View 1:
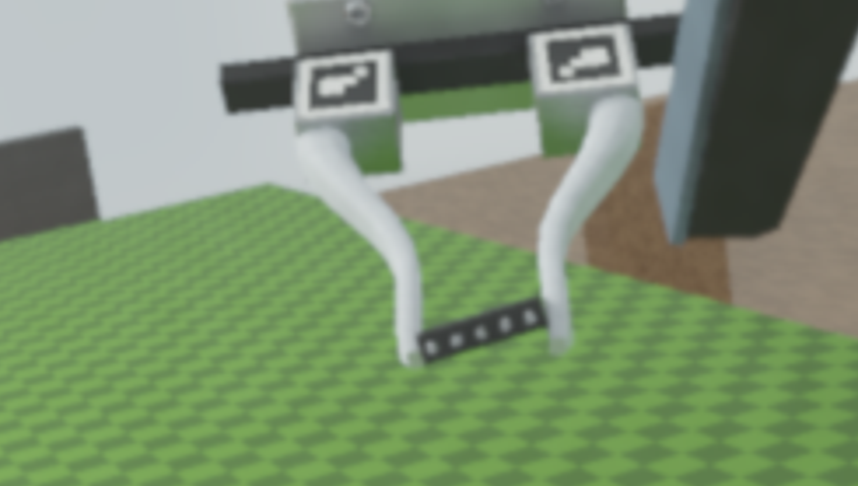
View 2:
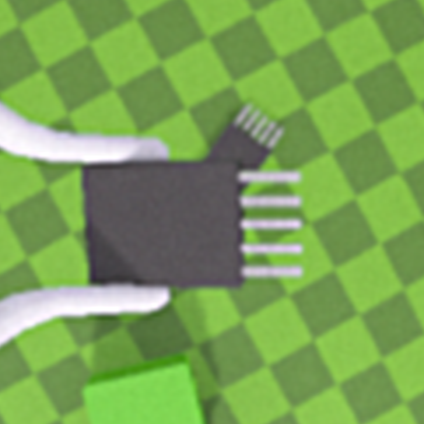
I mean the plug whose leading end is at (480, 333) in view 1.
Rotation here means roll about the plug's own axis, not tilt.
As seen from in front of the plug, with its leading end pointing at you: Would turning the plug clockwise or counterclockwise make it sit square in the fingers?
clockwise

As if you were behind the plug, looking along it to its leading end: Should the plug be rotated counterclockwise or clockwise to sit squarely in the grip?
counterclockwise

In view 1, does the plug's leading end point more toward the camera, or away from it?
toward
